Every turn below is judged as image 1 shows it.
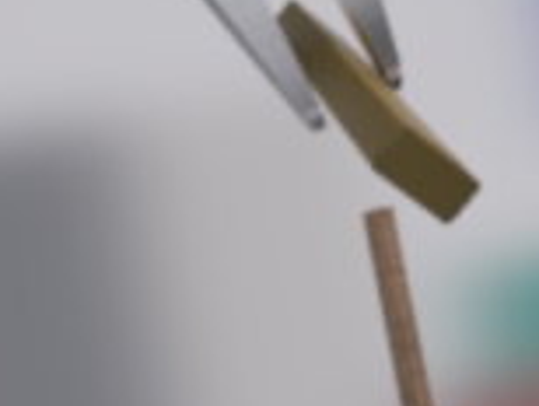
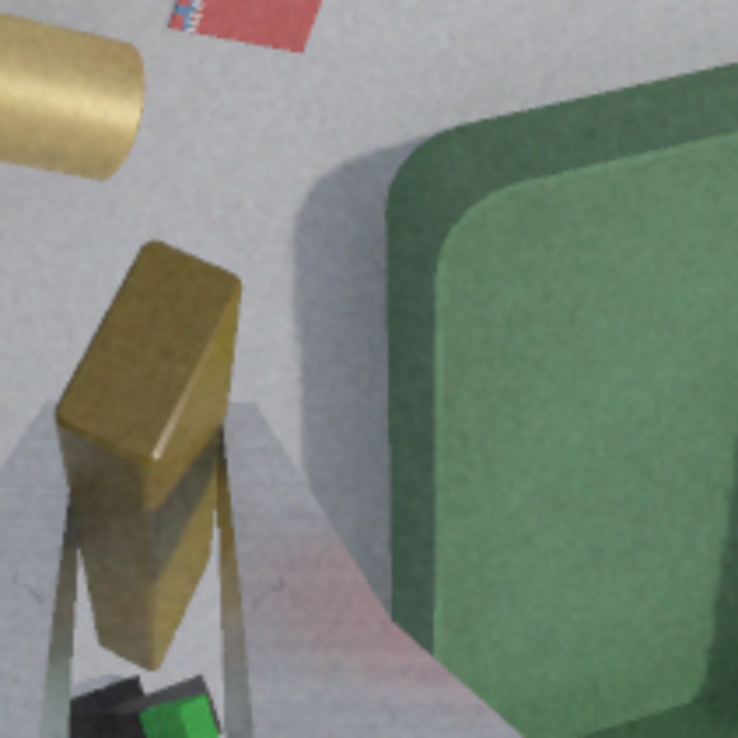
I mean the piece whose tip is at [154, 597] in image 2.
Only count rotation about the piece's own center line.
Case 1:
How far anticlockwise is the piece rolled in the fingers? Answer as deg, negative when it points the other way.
25
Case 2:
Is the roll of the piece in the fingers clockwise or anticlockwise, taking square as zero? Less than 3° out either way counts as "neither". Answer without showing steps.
anticlockwise
